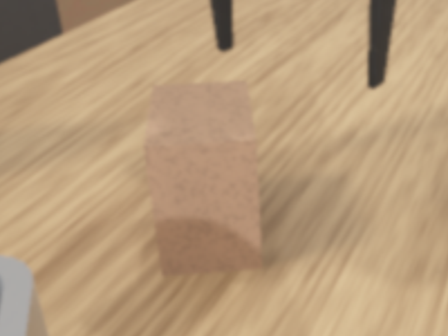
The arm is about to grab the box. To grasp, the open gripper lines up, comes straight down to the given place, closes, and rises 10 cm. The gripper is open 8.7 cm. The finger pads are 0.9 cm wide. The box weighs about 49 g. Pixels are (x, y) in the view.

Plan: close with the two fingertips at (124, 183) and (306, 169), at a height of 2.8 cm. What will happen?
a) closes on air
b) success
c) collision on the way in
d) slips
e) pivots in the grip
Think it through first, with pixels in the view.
Way in: clear.
The fingers overlap it by 3.6 cm from their tips.
Width at the pads: 4.5 cm
Once gripped, the pads press on it head-on.
Weight: about 49 g
Center of mass: (205, 174), 0.5 cm horizontally from the middle of where it's gripped
The pads can hold that.
Answer: b
